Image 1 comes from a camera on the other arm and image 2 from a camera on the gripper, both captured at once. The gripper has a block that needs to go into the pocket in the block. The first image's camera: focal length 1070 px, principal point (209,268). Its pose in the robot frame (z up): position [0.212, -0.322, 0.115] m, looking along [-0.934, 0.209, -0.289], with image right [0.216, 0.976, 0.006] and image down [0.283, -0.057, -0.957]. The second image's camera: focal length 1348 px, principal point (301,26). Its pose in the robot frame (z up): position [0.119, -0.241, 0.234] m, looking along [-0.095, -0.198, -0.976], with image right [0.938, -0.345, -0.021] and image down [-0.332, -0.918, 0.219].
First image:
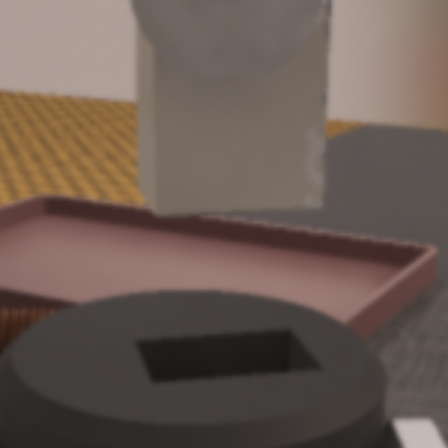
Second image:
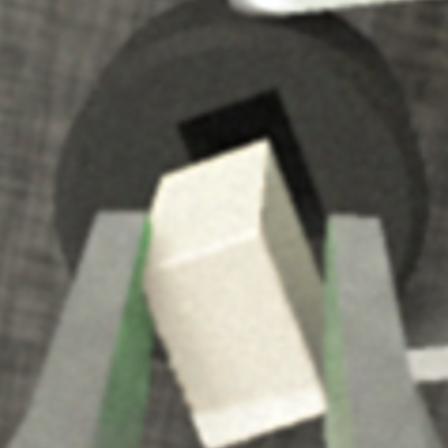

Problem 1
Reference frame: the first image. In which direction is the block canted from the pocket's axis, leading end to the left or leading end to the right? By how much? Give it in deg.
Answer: 0°
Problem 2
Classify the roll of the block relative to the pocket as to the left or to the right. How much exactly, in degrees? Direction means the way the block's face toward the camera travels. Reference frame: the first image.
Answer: 0°
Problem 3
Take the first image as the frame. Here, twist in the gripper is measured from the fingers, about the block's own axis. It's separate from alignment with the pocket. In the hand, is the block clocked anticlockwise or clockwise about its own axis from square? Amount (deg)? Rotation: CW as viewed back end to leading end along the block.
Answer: Anticlockwise, 22°
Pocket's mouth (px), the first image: (225,354)
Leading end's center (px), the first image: (227,200)
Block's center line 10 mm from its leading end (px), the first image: (228,118)
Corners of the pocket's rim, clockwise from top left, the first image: (133,340), (290,328), (323,369), (152,383)
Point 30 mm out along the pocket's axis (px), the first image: (229,117)
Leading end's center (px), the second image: (245,234)
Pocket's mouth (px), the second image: (255,178)
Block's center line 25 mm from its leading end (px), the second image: (234,327)
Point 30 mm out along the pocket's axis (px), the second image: (244,267)
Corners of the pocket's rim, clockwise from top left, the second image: (175,123), (277,87), (333,232), (233,267)
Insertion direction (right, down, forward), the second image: [0.00, -0.21, 0.98]
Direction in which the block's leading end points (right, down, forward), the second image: [0.00, -0.21, 0.98]
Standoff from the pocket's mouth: 19.8 mm
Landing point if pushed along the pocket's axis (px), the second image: (252,179)
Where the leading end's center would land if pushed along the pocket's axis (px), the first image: (225,353)
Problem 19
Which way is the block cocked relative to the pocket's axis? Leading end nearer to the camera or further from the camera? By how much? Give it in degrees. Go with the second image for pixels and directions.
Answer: 0°
